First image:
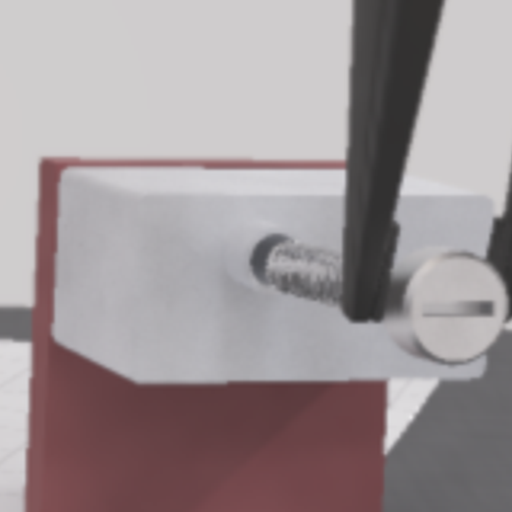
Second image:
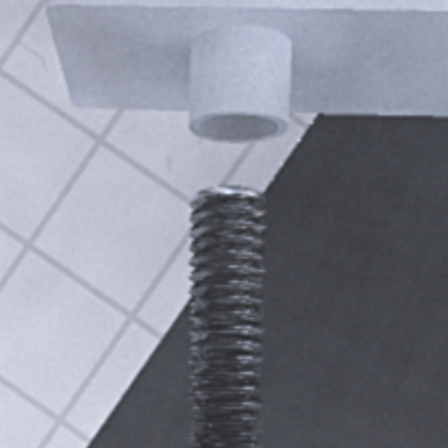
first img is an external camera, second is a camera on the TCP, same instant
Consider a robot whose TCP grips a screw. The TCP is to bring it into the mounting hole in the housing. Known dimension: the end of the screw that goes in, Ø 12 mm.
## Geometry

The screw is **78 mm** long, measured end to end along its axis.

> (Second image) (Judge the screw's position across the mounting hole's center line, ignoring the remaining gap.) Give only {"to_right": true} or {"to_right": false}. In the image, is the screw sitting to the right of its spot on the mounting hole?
{"to_right": false}
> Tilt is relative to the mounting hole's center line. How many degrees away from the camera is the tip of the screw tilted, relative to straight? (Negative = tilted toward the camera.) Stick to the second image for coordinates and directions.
2°
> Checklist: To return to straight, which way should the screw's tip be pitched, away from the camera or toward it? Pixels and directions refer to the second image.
The tip should be pitched 2° toward the camera.
